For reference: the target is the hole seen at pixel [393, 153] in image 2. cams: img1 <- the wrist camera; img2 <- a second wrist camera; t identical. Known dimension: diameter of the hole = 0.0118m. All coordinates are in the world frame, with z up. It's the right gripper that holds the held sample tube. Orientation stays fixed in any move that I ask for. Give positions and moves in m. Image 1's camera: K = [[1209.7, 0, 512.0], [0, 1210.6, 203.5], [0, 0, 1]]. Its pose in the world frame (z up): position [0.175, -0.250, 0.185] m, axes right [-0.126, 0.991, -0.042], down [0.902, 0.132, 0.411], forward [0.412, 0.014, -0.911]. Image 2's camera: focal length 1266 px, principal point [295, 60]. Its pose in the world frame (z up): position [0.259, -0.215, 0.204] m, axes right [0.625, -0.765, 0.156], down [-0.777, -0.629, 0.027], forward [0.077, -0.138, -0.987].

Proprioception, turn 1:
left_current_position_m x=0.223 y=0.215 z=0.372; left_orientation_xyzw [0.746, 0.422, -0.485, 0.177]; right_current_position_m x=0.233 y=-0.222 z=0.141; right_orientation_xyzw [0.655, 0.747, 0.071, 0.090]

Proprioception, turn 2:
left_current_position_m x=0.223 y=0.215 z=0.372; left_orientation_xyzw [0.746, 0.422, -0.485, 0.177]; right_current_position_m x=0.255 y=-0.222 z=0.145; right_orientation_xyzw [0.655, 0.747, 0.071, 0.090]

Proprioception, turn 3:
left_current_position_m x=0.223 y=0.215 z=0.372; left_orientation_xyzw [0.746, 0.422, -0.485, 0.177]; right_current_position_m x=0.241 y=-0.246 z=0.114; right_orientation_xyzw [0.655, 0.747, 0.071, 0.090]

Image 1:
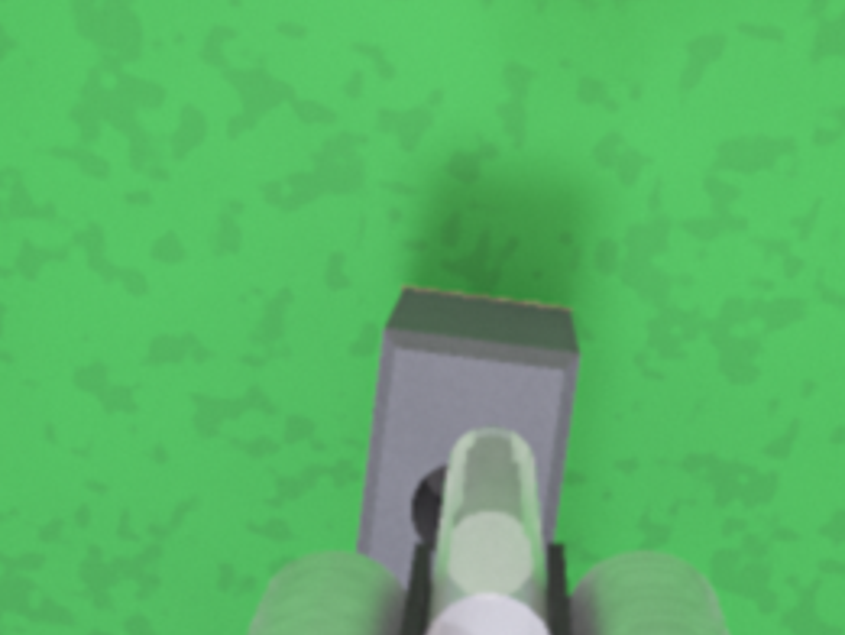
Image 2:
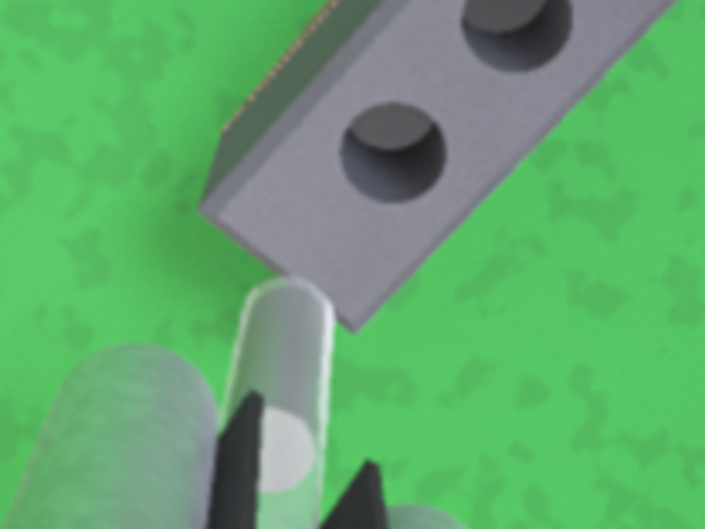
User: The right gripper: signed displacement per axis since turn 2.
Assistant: x=-0.014 y=-0.024 z=-0.031
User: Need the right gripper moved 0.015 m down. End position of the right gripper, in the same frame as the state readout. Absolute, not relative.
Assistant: x=0.241 y=-0.246 z=0.099
